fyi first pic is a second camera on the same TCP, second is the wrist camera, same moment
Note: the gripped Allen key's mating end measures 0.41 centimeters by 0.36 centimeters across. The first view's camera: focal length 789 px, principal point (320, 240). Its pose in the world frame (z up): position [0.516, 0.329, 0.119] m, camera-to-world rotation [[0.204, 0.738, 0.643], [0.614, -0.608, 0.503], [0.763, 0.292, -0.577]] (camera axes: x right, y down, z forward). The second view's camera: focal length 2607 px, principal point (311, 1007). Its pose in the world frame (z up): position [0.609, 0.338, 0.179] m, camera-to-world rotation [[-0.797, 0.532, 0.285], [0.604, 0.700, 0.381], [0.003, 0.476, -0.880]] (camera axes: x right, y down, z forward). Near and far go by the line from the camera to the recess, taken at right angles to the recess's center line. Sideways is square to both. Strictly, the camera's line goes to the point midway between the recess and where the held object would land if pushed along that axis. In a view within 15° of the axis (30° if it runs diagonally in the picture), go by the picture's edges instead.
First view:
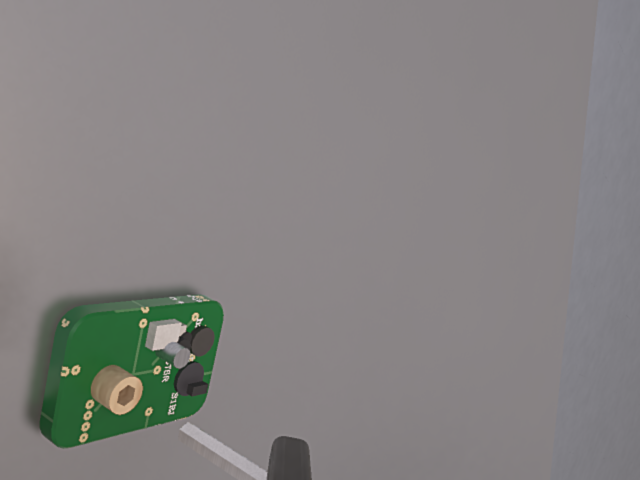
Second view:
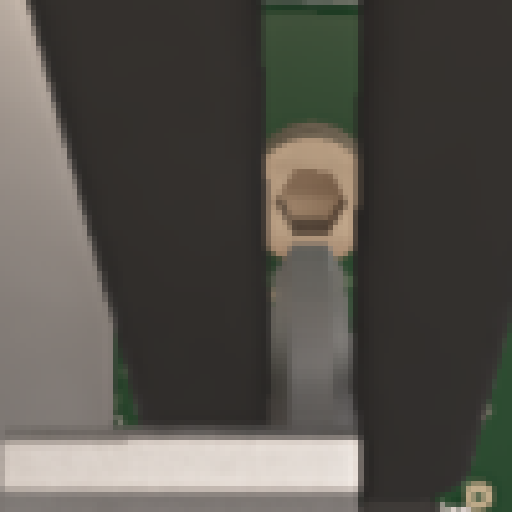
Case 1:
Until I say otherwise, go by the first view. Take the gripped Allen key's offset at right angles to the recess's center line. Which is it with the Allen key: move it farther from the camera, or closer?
Move it closer to the camera, 0.7 mm.

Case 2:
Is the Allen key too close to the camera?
No.

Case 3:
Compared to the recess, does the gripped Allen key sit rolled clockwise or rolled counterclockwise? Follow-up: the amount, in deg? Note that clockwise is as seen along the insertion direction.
1.6° counterclockwise

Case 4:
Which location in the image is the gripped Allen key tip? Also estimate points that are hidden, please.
(185, 431)

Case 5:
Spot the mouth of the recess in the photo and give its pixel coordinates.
(126, 395)

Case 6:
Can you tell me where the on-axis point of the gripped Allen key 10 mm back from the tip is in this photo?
(223, 456)

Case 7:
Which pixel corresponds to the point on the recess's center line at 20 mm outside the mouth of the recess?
(195, 441)

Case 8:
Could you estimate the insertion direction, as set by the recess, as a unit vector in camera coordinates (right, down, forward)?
[-0.76, -0.29, 0.58]

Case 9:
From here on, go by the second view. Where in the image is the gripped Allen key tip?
(309, 274)

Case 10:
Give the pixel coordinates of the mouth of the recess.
(311, 202)

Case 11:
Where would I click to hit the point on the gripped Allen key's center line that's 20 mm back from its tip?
(310, 365)

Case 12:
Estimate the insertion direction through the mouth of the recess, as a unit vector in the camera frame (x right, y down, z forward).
[0.00, -0.48, 0.88]

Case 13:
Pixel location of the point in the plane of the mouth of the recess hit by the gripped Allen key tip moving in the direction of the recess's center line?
(309, 215)

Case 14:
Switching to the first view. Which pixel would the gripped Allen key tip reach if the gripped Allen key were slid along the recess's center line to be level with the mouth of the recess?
(129, 395)
